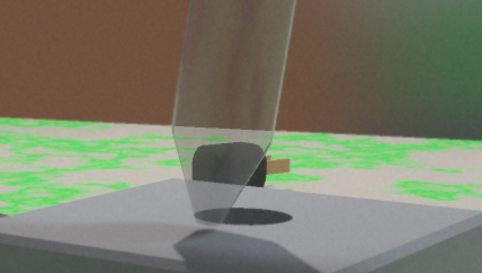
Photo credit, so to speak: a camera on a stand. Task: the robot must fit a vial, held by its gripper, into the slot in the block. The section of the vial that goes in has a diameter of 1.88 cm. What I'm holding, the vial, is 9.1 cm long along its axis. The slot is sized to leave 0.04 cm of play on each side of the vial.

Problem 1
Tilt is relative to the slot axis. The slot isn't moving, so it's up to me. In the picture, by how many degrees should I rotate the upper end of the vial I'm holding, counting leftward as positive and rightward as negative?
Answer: 7°
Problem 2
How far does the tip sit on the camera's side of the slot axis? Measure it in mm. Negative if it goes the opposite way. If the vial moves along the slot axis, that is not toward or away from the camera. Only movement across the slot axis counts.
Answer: 15.8
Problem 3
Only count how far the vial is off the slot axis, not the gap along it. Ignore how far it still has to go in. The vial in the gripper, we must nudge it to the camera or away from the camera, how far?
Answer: Away from the camera, 15.8 mm.
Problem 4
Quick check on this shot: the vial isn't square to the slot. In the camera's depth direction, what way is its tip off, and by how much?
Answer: Away from the camera, 4°
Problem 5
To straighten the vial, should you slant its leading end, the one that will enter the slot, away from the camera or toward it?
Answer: toward
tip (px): (208, 222)
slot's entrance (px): (242, 216)
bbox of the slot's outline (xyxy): [193, 207, 292, 225]
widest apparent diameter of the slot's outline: 99 px
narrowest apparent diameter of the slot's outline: 17 px
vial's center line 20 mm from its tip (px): (224, 119)
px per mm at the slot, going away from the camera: 0.9
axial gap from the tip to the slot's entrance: 1.4 mm
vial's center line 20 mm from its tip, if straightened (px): (211, 117)
